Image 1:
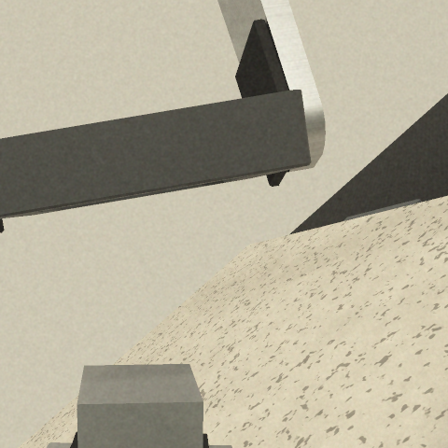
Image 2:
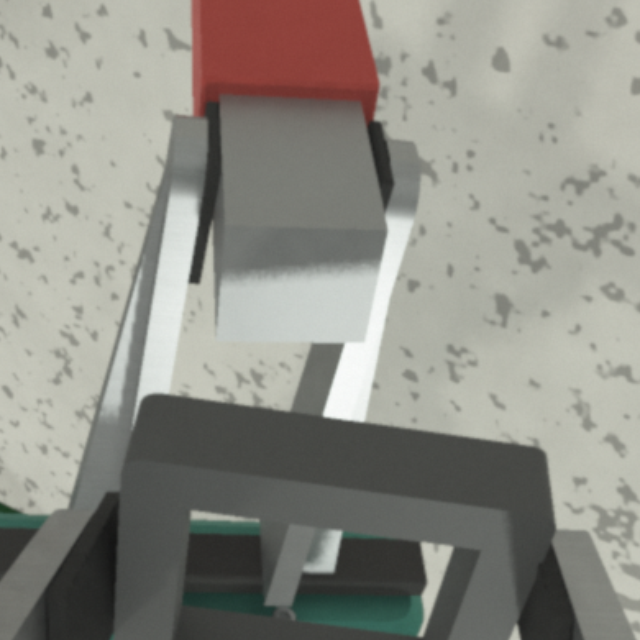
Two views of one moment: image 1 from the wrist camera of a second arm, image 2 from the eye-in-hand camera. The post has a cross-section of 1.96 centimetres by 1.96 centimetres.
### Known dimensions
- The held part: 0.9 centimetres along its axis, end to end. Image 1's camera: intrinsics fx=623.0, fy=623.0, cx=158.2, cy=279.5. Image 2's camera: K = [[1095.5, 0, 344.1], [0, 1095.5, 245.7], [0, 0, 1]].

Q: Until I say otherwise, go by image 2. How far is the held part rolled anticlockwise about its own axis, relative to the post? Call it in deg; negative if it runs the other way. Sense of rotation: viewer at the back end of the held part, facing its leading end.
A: -1
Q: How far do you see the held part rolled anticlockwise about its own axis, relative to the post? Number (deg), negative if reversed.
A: -1
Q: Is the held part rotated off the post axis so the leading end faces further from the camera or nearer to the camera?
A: further
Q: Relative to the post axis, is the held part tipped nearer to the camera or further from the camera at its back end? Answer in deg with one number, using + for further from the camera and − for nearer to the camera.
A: -5
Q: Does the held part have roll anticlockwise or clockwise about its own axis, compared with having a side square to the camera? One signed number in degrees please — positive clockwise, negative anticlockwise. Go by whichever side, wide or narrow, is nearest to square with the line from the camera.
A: 5
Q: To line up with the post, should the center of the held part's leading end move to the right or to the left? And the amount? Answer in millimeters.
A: right, 1.0 mm
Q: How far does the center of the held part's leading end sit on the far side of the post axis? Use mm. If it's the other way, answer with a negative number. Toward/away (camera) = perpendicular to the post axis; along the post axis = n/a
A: 8.2
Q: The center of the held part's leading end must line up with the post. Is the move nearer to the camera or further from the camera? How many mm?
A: nearer, 8.2 mm
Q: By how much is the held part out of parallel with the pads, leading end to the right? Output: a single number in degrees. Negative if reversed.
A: 0
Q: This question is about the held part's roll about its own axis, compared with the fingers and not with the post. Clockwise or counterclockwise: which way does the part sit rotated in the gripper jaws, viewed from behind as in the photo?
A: Clockwise
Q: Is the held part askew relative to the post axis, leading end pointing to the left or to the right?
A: right
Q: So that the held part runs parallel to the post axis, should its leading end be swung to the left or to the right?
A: left
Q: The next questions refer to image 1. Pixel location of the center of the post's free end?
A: [138, 382]
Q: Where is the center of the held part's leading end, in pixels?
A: [143, 195]
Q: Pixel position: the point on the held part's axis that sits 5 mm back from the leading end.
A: [137, 161]
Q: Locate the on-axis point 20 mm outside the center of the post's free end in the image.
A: [138, 265]
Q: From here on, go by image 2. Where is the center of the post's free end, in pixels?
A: [299, 287]
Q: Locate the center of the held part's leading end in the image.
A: [319, 546]
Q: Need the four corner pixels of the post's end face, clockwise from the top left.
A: [225, 225], [388, 230], [365, 343], [215, 341]
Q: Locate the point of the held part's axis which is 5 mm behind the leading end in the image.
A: [316, 585]
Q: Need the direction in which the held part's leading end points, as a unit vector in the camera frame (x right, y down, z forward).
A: [0.05, -0.60, 0.80]
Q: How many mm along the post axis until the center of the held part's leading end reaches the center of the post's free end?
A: 31.8 mm
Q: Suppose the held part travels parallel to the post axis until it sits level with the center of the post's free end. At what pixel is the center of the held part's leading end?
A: [296, 334]
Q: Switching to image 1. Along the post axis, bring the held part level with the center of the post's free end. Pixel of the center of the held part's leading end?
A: [143, 399]
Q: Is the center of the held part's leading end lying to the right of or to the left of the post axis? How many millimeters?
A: right, 0.8 mm
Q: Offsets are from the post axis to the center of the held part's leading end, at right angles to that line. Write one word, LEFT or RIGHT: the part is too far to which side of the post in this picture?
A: RIGHT
